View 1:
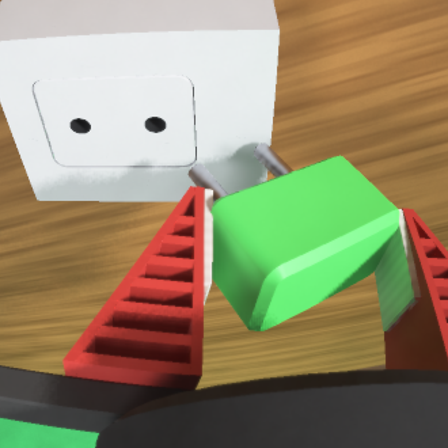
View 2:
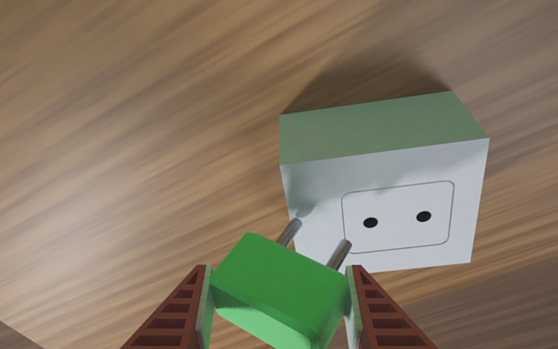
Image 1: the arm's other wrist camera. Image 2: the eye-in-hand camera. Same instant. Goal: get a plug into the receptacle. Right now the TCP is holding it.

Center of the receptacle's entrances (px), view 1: (117, 125)
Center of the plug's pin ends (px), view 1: (228, 158)
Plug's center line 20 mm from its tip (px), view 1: (277, 213)
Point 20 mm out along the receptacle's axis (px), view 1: (107, 187)
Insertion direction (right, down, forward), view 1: [0.13, -0.75, 0.65]
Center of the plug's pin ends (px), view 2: (321, 231)
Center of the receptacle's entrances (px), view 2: (397, 219)
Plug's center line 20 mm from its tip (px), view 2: (293, 274)
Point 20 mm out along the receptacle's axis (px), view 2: (411, 261)
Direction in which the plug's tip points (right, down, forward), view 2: [0.52, -0.60, 0.61]
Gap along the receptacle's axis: 7 mm
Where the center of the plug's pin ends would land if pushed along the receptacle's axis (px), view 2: (320, 218)
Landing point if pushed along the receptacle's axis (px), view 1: (227, 138)

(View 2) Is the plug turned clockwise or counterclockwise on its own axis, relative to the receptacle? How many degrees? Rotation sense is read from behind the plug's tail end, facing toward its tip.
9 deg clockwise

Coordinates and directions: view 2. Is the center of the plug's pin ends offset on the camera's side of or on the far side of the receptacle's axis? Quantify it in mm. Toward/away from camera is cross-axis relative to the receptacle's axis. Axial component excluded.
8 mm to the camera's side

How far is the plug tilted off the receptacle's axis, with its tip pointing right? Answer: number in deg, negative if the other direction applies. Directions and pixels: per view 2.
32

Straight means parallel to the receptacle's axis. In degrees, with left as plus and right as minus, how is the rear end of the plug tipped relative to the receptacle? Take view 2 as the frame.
+32°

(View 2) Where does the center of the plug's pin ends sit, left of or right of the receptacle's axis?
Left

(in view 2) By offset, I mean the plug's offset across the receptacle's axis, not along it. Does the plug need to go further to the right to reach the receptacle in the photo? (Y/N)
Y

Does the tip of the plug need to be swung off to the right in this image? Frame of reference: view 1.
Yes.

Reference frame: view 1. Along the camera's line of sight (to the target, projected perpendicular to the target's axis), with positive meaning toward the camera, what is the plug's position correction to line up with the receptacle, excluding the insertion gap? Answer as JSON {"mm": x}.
{"mm": 2}
